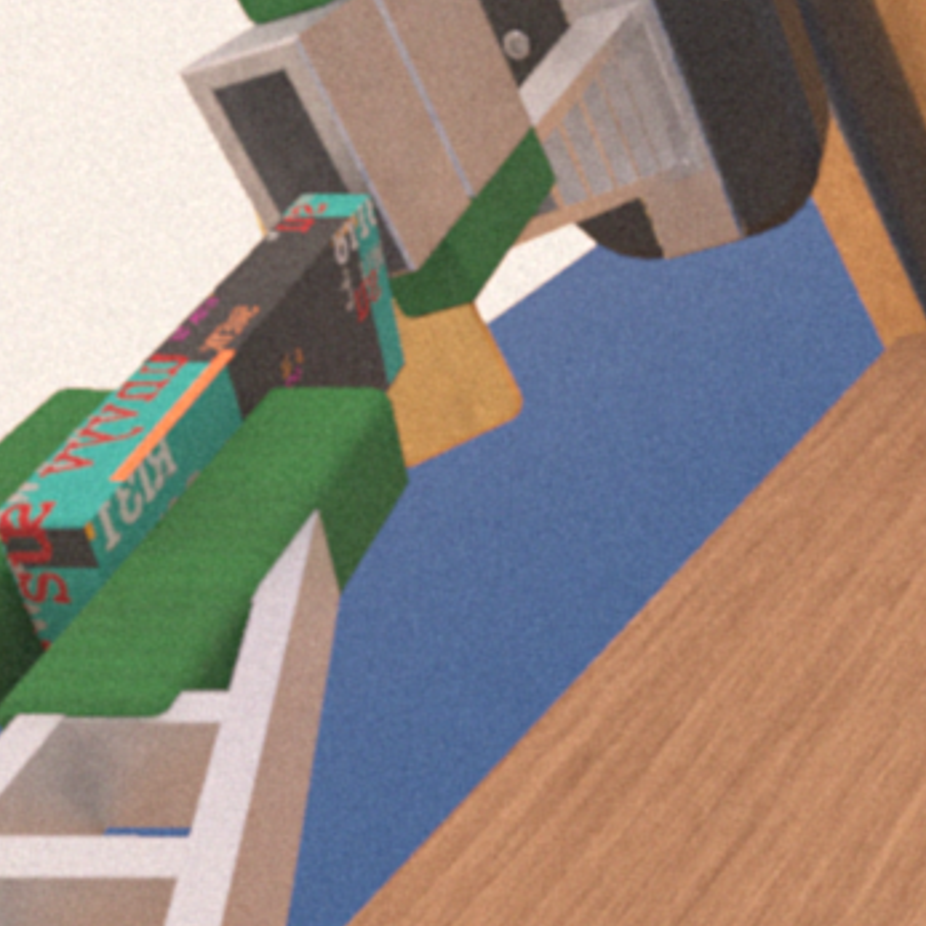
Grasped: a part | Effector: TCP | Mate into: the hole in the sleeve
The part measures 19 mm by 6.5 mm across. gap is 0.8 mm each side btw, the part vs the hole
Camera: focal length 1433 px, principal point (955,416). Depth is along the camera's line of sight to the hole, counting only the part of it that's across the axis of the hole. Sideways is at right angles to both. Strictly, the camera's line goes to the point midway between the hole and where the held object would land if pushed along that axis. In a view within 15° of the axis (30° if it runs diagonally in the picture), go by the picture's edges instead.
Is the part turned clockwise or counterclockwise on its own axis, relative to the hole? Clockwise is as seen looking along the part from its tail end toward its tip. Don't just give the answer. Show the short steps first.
Across its tip, its midline runs from (325,280) to (389,280)
Matched to the hole, that would run from (328,288) to (386,272)
So it's rolled about 16° clockwise
Final answer: clockwise

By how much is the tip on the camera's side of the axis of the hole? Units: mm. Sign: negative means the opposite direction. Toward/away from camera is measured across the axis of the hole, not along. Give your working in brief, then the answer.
Tip at (357,280), hole at (299,175)
Gap along the axis ≈ 2.9 mm
Pushed straight in, it lands at (367,268)
Its miss has a component of 26.4 px away from the camera
Scale that way ≈ 8.47 px/mm
Offset = 26.4 / 8.47 = 3.1 mm
Final answer: -3.1

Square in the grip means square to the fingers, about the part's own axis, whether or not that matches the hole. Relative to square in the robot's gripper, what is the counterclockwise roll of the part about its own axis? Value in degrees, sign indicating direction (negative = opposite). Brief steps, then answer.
Across its tip, its midline runs from (325,280) to (389,280)
Square in the fingers, that would run from (325,280) to (389,280)
So it's rolled about 0°
Final answer: 0

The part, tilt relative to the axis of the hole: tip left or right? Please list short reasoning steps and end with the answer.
Tip at (357,280)
20 mm back along its center line: (284,374)
If it were straight, that would be at (278,371)
The difference has a component of 6.9 px right
At about 11.79 px/mm, that's 6.9 / 11.79 = 0.6 mm
Its tail end leans asin(0.6 / 20) = 2° that way, so its tip points left
Final answer: left
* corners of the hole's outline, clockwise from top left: (210,89), (284,67), (382,256), (312,275)
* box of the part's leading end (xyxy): [304, 193, 407, 362]
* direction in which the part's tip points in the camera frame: [-0.03, -0.51, 0.86]
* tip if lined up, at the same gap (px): (287,185)
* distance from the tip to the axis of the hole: 11.3 mm
